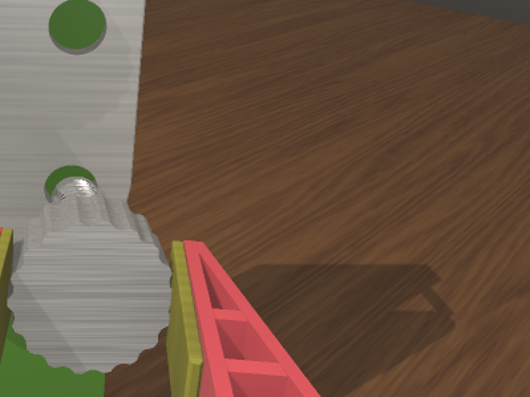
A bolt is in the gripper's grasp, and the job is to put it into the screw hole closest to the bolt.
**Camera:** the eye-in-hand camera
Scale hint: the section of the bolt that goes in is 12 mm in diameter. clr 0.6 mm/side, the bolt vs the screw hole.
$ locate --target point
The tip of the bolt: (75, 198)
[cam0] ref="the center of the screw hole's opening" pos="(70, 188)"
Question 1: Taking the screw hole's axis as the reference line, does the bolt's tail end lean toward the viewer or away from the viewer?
Toward

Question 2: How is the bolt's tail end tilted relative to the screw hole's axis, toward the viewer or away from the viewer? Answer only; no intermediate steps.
Toward

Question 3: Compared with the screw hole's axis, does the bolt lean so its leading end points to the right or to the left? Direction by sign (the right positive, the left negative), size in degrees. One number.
-1
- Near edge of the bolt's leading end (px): (73, 176)
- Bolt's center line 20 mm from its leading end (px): (82, 238)
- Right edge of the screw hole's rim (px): (97, 186)
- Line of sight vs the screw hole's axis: 31°
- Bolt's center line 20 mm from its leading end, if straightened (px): (81, 250)
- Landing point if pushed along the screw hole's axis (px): (74, 187)
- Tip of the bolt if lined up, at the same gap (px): (71, 200)
